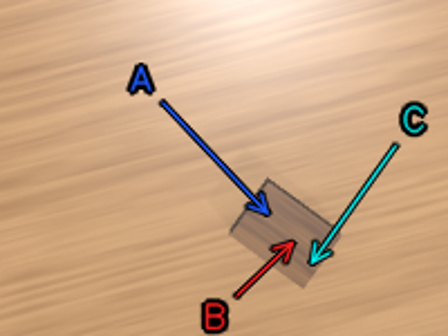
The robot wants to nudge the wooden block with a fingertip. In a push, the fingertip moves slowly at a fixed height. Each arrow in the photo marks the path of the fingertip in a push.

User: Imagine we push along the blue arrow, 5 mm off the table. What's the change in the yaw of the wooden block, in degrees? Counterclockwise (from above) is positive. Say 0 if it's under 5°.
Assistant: 0
